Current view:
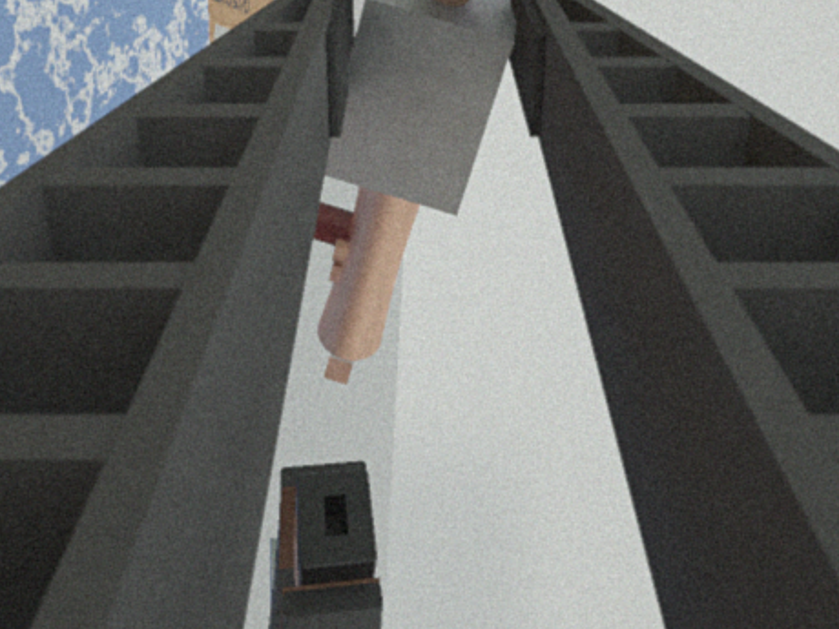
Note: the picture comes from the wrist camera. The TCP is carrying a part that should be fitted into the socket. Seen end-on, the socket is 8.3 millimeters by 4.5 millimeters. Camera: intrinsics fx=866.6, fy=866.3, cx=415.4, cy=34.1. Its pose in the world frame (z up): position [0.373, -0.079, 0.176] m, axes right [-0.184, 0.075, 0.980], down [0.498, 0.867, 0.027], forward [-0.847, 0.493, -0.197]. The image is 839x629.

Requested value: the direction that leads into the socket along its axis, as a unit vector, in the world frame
[0.00, 0.98, -0.17]

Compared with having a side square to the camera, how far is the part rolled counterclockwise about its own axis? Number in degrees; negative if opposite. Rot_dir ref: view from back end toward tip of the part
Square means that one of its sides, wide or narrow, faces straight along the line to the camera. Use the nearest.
-1.2

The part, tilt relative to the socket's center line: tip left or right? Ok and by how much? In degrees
9.4 deg left

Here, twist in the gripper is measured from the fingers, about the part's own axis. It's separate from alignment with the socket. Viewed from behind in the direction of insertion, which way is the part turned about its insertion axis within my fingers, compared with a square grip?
Clockwise

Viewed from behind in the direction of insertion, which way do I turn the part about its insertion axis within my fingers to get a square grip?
Anticlockwise

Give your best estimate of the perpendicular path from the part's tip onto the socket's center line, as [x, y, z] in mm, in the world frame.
[-0.4, 0.2, 1.4]

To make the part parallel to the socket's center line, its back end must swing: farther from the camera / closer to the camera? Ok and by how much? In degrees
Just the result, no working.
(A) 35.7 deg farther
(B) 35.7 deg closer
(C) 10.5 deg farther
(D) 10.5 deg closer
D

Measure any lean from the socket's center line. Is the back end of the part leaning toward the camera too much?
No

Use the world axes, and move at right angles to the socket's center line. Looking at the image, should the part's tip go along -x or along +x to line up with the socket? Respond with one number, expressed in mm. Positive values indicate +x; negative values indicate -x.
0

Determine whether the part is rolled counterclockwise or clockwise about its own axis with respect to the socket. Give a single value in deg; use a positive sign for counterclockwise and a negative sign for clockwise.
-18.6

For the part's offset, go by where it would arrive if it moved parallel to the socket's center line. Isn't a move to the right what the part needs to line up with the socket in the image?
Yes

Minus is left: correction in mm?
1 mm

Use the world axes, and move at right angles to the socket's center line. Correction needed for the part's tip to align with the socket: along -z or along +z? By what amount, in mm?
1 mm +z
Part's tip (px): [340, 366]
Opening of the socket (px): [335, 515]
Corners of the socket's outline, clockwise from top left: [323, 496], [345, 494], [348, 534], [325, 537]
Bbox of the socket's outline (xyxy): [323, 494, 348, 537]
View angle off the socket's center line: 29.4 deg
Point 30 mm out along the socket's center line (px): [343, 423]
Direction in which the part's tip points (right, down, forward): [-0.26, 0.90, 0.34]
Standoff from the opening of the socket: 46 mm
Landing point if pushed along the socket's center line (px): [328, 515]
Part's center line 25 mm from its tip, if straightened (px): [348, 263]
